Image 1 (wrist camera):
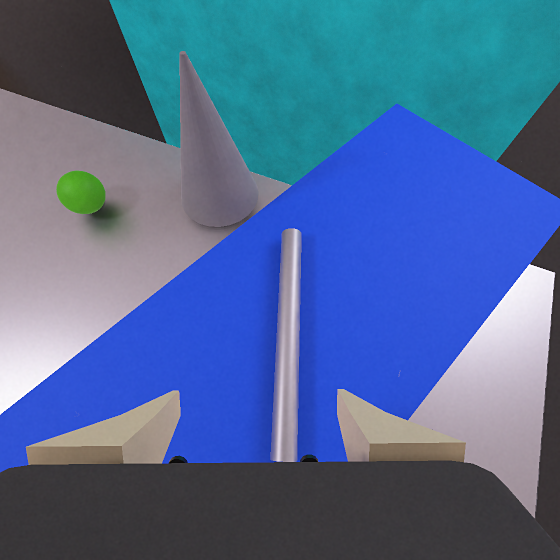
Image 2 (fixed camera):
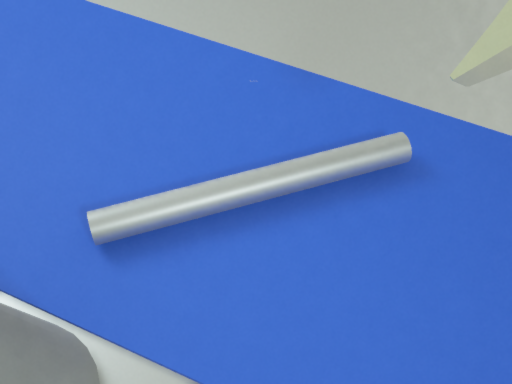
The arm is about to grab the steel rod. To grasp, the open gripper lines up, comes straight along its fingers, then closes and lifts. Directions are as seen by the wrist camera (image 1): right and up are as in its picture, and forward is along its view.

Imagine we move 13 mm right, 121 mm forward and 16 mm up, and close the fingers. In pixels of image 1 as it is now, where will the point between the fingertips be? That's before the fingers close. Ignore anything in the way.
[285, 325]

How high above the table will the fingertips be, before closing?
9 mm

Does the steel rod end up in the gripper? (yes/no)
yes
